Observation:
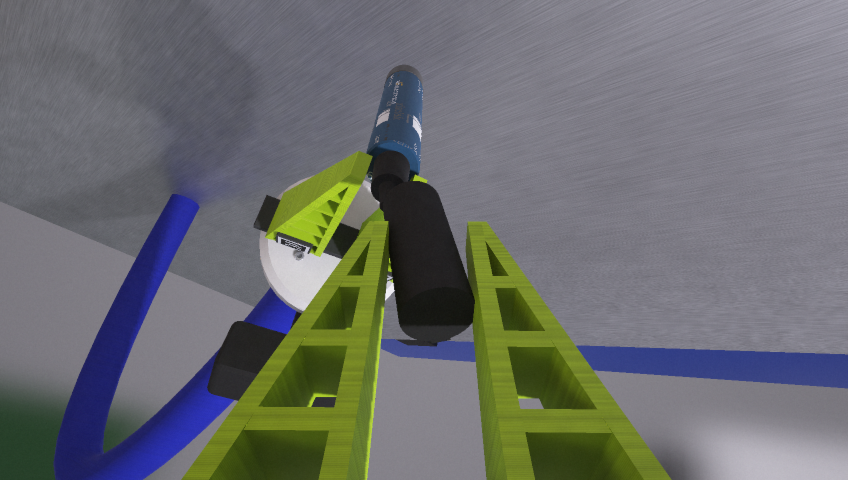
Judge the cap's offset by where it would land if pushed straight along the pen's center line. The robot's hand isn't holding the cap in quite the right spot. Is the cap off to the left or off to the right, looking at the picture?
It's off to the right.
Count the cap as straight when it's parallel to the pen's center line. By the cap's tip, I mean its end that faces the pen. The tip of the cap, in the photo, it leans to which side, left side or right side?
left
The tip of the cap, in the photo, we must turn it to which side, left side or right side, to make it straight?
right
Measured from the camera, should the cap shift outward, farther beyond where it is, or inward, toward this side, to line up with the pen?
Outward
